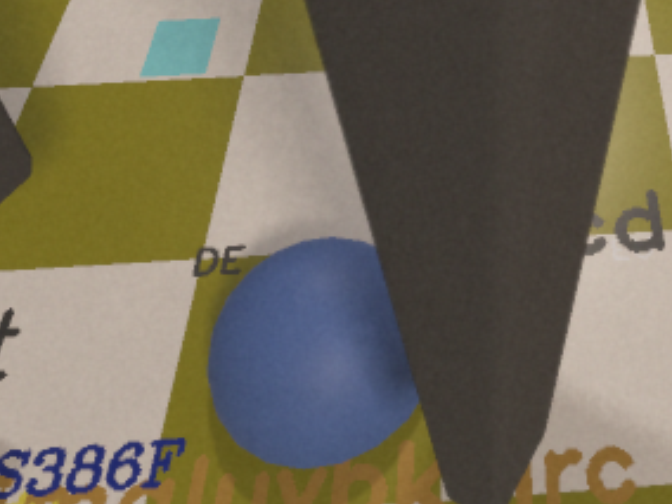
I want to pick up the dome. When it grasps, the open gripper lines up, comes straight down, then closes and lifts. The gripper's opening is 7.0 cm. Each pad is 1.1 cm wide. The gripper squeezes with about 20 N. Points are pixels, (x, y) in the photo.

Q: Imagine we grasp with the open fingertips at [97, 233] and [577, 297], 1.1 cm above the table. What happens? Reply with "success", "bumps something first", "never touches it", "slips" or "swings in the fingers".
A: slips
